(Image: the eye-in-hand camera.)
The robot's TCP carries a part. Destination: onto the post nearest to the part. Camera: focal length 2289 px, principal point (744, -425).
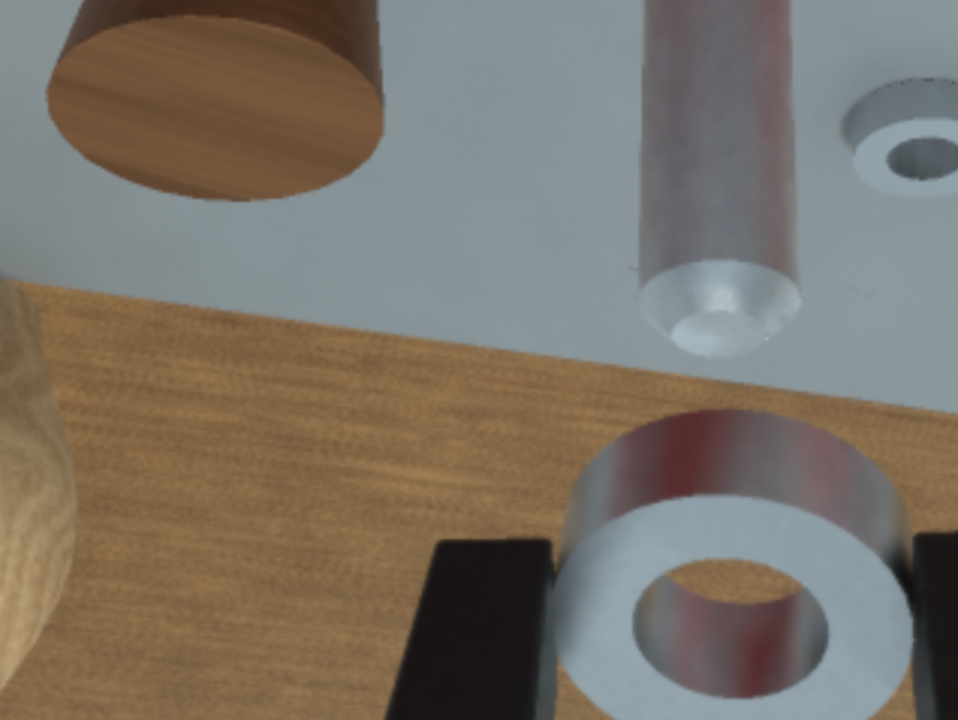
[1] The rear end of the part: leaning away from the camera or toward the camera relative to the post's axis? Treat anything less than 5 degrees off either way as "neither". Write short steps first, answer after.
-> If it were straight, the part would be seen about 67° from end-on
It's seen about 48° from end-on
Its rear end leans 67 - 48 = 19° toward the camera, so its leading end points away from the camera
=> toward
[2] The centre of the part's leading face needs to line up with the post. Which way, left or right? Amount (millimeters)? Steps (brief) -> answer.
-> Leading end at (738, 535), post at (719, 334)
Gap along the axis ≈ 12.2 mm
Pushed straight on, it lands at (735, 321)
Its miss has a component of 15.8 px right
Scale that way ≈ 17.58 px/mm
Offset = 15.8 / 17.58 = 0.9 mm
=> left, 0.9 mm
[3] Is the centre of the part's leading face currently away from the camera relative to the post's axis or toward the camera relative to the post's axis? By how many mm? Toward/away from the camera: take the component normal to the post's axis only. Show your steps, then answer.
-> Leading end at (738, 535), post at (719, 334)
Gap along the axis ≈ 12.2 mm
Pushed straight on, it lands at (735, 321)
Its miss has a component of 13.1 px toward the camera
Scale that way ≈ 8.63 px/mm
Offset = 13.1 / 8.63 = 1.5 mm
=> toward, 1.5 mm
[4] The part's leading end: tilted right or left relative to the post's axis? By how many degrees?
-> right, 4 degrees
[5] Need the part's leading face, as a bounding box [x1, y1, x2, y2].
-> [565, 404, 912, 659]
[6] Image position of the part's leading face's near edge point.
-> (741, 404)
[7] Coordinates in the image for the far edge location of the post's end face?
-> (719, 357)
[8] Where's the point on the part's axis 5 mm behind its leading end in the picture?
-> (731, 614)
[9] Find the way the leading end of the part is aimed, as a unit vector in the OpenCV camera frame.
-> [0.06, -0.42, 0.90]
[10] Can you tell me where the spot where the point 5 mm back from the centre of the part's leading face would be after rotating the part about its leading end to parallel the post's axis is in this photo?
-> (739, 633)
